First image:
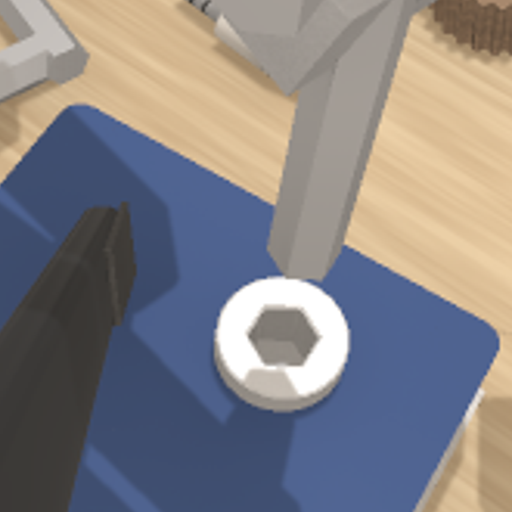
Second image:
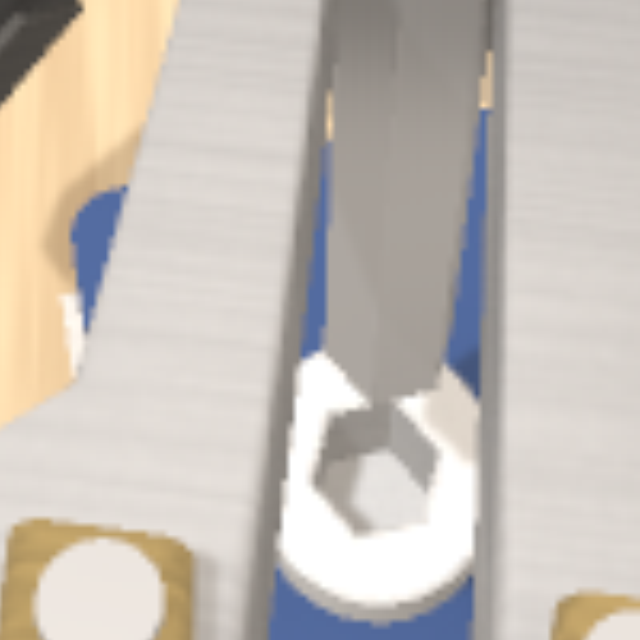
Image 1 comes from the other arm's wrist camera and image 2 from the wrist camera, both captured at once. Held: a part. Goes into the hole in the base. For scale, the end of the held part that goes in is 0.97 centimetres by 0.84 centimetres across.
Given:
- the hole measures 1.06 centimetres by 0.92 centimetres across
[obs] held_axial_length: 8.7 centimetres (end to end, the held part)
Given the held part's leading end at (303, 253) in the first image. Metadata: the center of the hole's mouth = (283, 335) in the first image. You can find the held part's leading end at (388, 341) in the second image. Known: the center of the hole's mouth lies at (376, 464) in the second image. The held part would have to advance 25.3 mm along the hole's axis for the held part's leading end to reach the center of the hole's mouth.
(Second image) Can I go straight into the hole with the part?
Yes. It's lined up and straight, so slide it straight in.
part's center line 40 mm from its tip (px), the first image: (349, 72)
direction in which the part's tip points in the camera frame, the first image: [-0.13, 0.51, 0.85]
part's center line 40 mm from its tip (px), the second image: (409, 80)
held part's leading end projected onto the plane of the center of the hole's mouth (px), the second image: (376, 466)
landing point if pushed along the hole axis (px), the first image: (282, 335)
